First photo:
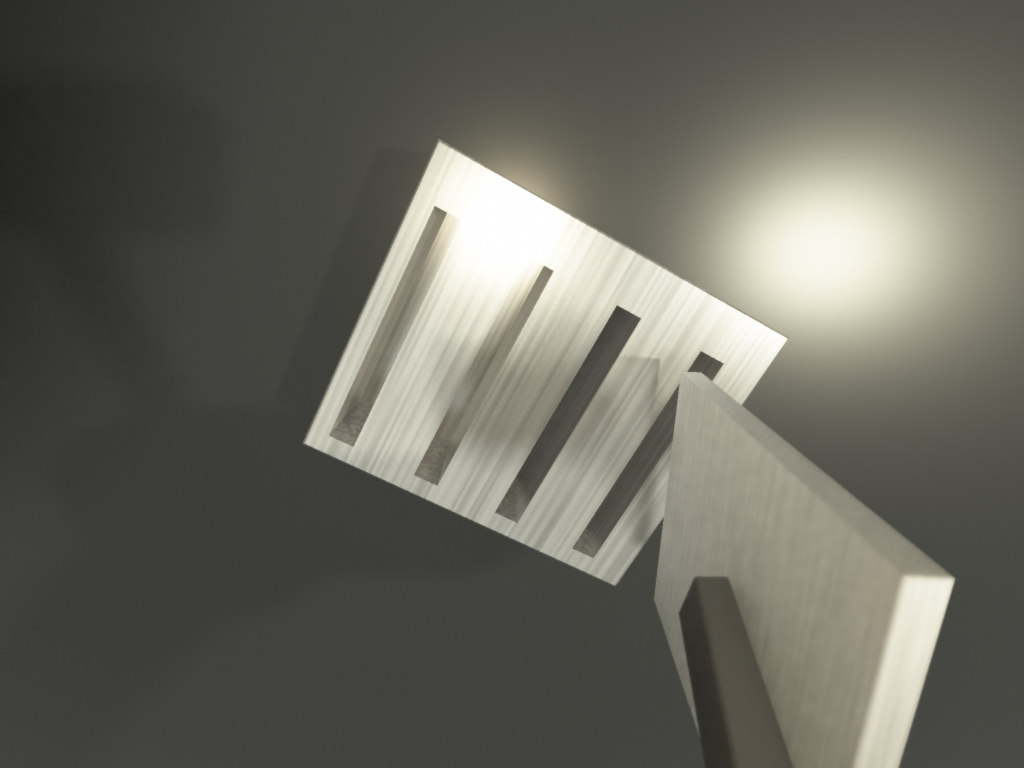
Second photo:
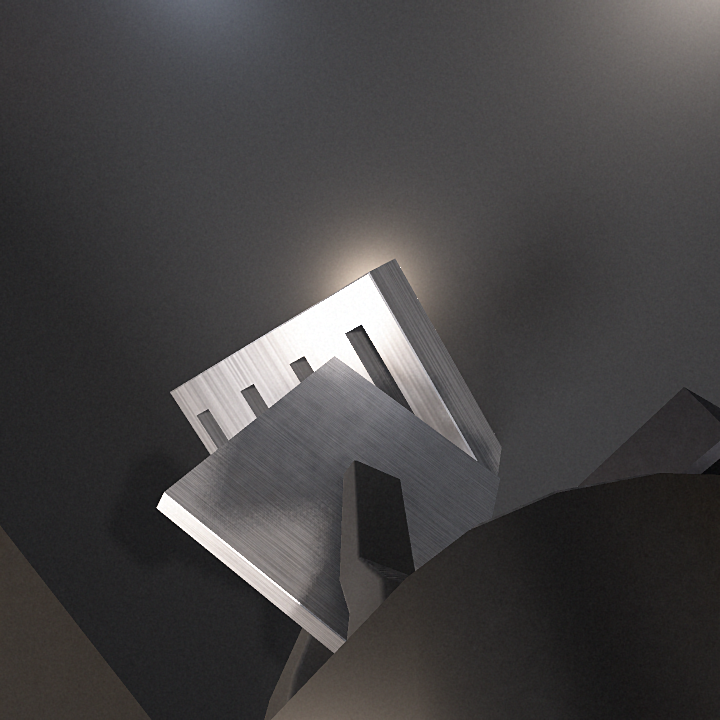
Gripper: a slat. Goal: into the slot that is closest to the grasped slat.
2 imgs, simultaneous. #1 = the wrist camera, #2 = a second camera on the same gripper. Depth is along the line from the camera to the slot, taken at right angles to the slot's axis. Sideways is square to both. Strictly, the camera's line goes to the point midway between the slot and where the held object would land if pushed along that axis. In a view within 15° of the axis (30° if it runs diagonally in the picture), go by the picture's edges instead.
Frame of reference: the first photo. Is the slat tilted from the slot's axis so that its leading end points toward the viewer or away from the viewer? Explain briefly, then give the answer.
Leading end at [675, 493]
50 mm back along its center line: [769, 661]
If it were straight, that would be at [783, 669]
The difference has a component of 12.2 px toward the viewer
At about 5.6 px/mm, that's 12.2 / 5.6 = 2.2 mm
Its rear end leans asin(2.2 / 50) = 3° that way, so its leading end points away from the viewer
Answer: Away
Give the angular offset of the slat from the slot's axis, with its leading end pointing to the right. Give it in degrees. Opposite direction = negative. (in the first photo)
+1
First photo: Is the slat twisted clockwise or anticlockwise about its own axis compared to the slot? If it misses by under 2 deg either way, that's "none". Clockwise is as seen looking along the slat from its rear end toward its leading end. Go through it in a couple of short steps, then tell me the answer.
Across its leading end, its midline runs from [666, 492] to [685, 493]
Matched to the slot, that would run from [667, 488] to [683, 497]
So it's rolled about 26° anticlockwise
Answer: Anticlockwise
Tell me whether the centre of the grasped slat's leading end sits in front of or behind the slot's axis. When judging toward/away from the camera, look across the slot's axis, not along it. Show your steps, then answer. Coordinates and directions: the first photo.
The first photo: leading end at [675, 493], slot at [643, 461]
The second photo: leading end at [411, 420], slot at [402, 412]
Let g be the gap along the axis, d the offset away from the first photo's camera, and s the offset to the right in the first photo
s ≈ 2.7 mm
In the first photo it looks 9.6 mm out along the axis: 0.49 g + 0.87 d - 0.02 s = 9.6
In the second photo it looks 0.5 mm out along the axis: 0.47 g - 0.41 d - 0.78 s = 0.5
Solving: g = 10.2 mm, d = 5.3 mm
Answer: Behind
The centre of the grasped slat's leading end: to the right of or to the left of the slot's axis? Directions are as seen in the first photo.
Right
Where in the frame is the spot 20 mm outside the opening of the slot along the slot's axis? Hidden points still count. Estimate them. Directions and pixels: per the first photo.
[666, 502]
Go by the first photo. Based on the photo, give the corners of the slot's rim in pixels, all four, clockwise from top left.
[700, 350], [724, 363], [593, 558], [572, 548]
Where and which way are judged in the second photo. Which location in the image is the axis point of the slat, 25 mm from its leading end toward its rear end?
[384, 465]
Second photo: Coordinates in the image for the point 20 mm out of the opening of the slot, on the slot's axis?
[384, 442]
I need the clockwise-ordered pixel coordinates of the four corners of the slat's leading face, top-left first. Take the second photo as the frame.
[334, 355], [500, 477], [490, 487], [328, 366]
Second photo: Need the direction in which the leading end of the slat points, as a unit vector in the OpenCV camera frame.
[0.36, -0.33, 0.87]
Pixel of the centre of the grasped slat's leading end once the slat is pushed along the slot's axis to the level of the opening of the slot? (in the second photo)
[419, 406]
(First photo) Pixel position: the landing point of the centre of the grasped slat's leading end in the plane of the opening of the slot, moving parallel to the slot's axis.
[663, 472]
